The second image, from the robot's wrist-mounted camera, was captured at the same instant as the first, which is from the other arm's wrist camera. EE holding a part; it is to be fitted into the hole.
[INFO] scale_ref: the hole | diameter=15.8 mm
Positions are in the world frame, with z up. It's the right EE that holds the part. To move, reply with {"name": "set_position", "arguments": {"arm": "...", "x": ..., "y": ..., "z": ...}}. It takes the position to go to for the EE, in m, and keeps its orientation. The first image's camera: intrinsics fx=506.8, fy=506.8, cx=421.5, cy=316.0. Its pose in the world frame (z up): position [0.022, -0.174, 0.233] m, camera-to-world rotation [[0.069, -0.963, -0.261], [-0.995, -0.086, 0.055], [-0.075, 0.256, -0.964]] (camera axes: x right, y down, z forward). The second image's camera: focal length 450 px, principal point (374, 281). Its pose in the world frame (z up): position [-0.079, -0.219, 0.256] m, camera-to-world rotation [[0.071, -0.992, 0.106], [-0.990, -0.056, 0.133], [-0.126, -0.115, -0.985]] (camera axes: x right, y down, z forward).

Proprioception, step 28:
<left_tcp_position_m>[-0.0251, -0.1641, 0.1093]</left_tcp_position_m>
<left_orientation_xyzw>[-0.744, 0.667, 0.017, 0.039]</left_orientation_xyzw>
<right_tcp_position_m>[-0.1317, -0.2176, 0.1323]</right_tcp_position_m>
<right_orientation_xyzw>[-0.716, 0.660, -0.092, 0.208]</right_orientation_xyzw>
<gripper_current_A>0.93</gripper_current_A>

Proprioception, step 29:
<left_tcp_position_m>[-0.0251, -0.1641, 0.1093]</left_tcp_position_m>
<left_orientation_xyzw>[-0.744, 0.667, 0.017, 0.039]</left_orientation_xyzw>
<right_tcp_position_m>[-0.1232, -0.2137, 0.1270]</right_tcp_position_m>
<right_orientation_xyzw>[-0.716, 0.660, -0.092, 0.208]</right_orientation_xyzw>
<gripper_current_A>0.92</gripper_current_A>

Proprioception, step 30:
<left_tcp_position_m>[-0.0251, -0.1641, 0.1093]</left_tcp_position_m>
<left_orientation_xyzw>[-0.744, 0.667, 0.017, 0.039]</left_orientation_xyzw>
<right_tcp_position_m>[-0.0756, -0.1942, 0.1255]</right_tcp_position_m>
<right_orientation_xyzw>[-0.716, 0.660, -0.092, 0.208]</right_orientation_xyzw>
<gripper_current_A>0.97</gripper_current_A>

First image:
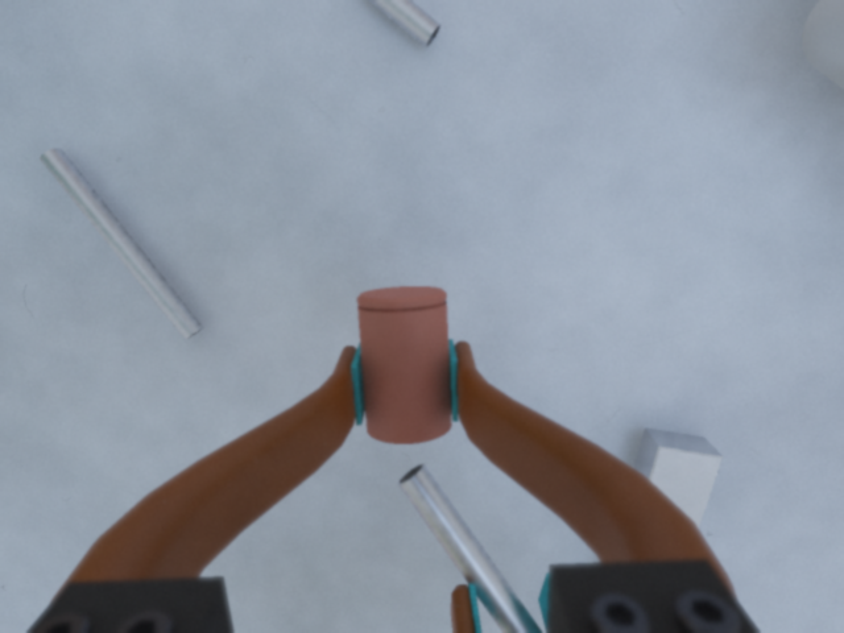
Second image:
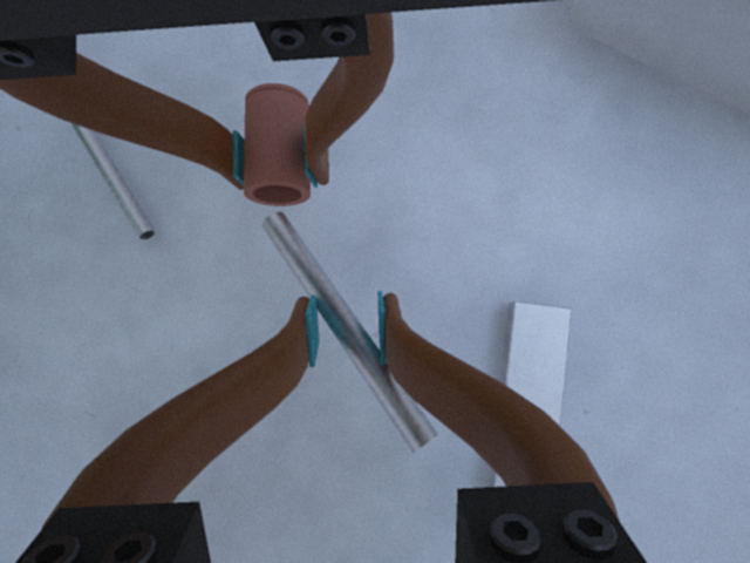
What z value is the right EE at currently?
0.1255 m
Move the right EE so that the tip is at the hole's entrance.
{"name": "set_position", "arguments": {"arm": "right", "x": -0.0655, "y": -0.1926, "z": 0.1202}}
